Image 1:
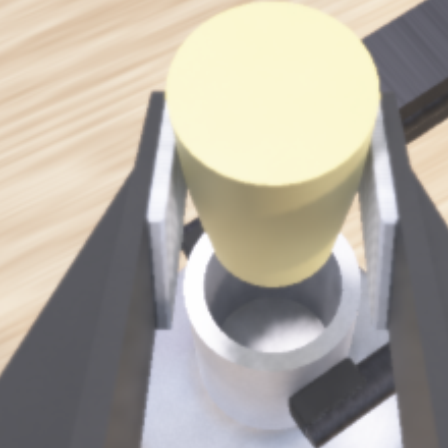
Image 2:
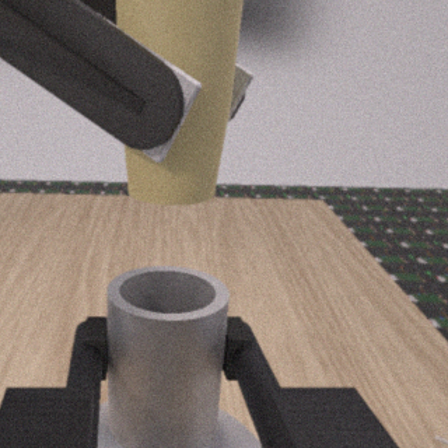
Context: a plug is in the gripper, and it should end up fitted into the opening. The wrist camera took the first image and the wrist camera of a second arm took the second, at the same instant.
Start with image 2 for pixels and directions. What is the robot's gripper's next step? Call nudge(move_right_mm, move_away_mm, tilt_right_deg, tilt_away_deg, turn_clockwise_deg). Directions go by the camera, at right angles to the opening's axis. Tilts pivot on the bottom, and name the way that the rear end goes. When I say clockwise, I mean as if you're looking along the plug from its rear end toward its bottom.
nudge(0.1, 0.0, 0, 0, 0)
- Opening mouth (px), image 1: (272, 283)
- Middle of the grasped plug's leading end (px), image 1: (273, 225)
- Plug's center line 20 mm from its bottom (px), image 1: (273, 171)
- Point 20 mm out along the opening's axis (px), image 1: (272, 242)
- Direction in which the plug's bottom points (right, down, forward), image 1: [-0.02, 0.50, 0.86]
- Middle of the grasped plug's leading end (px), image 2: (171, 192)
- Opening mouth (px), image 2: (167, 290)
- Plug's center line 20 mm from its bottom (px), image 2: (174, 111)
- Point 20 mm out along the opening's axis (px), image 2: (170, 221)
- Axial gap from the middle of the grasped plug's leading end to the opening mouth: 27.8 mm
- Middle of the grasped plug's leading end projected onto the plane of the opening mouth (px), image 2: (167, 290)
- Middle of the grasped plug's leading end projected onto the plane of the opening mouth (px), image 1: (272, 284)
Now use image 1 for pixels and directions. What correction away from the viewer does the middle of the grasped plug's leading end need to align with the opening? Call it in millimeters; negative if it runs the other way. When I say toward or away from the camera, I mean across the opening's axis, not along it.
0.1
